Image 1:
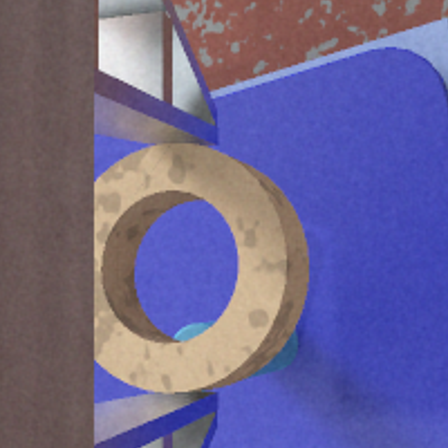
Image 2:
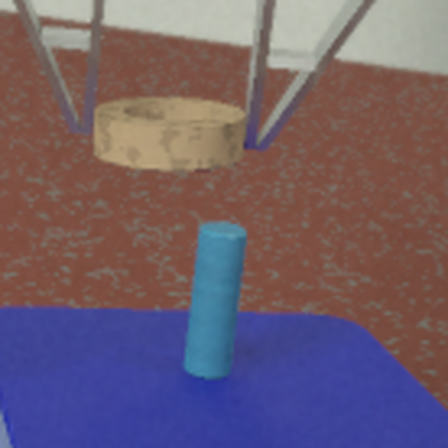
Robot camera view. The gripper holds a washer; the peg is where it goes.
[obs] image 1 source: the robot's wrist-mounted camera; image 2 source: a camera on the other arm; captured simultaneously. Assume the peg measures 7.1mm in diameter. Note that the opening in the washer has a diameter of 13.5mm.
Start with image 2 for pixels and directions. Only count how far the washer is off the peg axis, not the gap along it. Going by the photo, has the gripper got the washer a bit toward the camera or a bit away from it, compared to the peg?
A bit away from the camera, 3.7 mm.
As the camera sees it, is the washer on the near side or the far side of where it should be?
the far side
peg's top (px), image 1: [196, 357]
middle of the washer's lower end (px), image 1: [197, 271]
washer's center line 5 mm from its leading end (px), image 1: [174, 267]
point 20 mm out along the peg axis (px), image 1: [98, 376]
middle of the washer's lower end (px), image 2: [168, 154]
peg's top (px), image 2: [223, 227]
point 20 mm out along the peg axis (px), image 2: [239, 94]
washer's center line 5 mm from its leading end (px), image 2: [169, 121]
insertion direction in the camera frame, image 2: [-0.09, 0.96, 0.25]
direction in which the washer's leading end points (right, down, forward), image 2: [-0.02, 0.97, 0.25]
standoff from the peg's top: 9.2 mm
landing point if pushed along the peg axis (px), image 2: [161, 214]
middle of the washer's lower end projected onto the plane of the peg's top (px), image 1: [235, 271]
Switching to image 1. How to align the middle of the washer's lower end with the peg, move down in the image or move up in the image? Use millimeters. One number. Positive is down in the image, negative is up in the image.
8.4
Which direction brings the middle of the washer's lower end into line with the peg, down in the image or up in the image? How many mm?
down, 8.4 mm
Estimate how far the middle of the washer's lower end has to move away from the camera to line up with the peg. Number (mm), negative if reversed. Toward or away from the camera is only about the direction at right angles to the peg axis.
5.4
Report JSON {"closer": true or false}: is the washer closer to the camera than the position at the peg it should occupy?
{"closer": true}
